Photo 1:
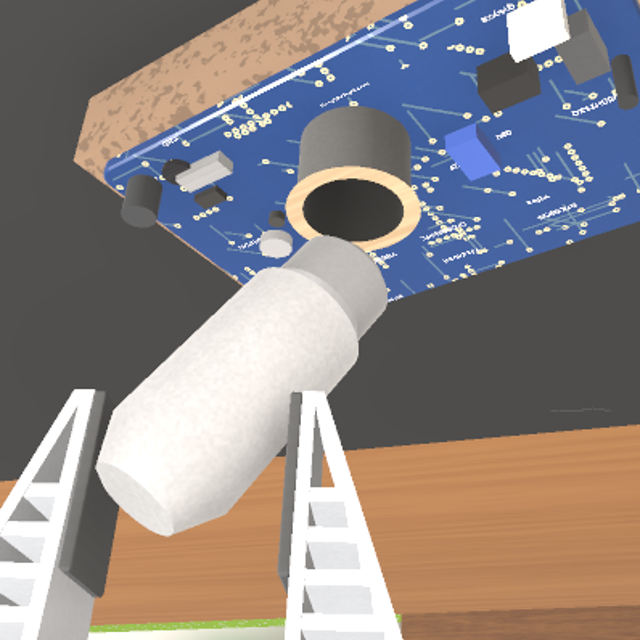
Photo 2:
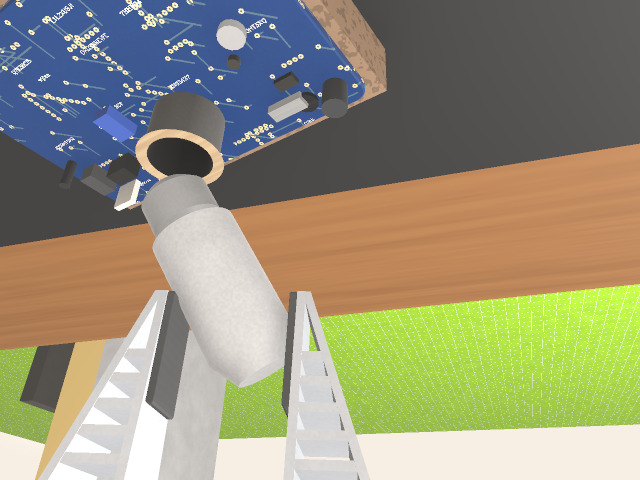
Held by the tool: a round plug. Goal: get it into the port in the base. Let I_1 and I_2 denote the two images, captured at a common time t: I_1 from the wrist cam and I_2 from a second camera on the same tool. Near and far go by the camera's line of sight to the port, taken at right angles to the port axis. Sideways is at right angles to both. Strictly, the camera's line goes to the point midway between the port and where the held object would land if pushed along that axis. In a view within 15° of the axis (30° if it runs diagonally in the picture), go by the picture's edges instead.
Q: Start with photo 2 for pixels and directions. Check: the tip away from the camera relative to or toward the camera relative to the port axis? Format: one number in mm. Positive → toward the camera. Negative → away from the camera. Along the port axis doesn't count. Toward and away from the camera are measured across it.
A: 1.3
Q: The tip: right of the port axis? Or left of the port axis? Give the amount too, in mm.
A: 0.7 mm left
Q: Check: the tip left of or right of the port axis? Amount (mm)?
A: 0.7 mm left
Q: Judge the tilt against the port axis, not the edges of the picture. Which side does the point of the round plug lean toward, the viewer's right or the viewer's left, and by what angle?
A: The viewer's left, 33°
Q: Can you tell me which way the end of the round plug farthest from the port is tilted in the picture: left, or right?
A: Right
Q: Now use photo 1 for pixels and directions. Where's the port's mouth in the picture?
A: (353, 211)
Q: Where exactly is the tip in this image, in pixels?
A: (352, 269)
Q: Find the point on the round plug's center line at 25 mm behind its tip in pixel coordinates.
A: (260, 366)
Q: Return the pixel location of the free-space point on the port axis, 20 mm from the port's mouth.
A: (349, 311)
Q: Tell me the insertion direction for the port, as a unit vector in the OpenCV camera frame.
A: [0.04, -0.85, 0.53]
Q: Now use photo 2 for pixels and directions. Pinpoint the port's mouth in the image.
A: (180, 159)
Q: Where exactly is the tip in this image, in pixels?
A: (170, 189)
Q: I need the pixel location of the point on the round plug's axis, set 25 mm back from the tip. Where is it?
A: (213, 270)
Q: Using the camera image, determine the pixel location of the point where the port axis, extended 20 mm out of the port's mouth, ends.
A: (165, 222)
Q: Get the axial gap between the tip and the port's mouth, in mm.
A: 10.9
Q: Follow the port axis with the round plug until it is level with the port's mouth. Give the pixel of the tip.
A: (178, 156)
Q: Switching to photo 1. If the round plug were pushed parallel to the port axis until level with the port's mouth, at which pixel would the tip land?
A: (354, 217)
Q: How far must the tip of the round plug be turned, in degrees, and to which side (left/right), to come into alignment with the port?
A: 32 degrees, left
